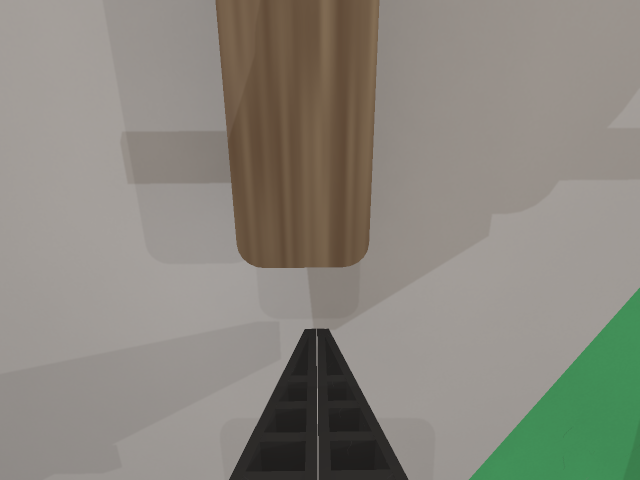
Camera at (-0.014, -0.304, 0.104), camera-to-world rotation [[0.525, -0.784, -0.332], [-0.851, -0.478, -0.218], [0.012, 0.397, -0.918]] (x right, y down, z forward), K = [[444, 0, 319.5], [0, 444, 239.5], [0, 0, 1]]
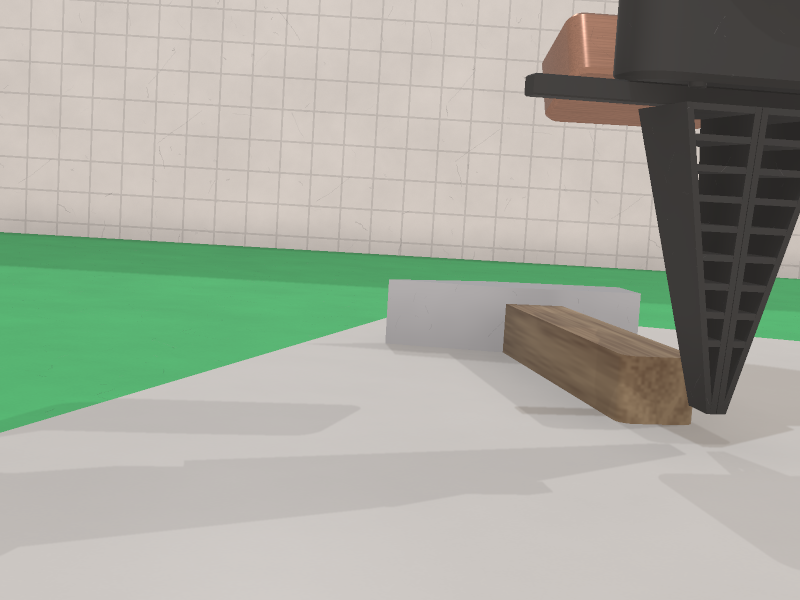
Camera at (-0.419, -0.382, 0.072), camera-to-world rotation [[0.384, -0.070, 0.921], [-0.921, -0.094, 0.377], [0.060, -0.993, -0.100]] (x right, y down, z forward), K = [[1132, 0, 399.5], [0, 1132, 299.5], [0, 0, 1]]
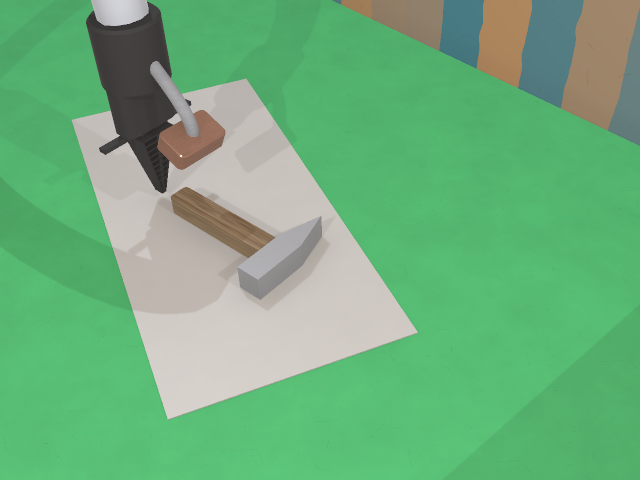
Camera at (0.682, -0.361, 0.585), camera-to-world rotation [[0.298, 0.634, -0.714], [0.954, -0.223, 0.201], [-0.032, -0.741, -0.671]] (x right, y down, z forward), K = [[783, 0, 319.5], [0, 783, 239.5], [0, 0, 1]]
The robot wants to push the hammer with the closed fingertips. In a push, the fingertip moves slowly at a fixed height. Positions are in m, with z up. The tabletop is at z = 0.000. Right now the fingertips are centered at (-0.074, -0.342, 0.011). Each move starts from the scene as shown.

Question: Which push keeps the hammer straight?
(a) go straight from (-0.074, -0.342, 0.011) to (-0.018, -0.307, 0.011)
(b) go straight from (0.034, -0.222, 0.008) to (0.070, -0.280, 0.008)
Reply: (a)

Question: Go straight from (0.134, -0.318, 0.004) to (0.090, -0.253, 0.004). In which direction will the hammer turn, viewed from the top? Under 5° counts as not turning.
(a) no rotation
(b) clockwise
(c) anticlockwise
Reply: a

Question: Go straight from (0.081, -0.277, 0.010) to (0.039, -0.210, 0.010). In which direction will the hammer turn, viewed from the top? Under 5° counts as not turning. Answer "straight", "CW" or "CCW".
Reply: CW

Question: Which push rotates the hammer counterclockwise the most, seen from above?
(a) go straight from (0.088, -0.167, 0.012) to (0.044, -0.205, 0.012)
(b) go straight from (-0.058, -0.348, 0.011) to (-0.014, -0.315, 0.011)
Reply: (a)

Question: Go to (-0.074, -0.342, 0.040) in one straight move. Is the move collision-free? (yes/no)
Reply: yes

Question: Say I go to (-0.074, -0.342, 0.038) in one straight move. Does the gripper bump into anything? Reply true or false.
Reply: false

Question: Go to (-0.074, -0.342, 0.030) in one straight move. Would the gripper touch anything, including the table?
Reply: No.
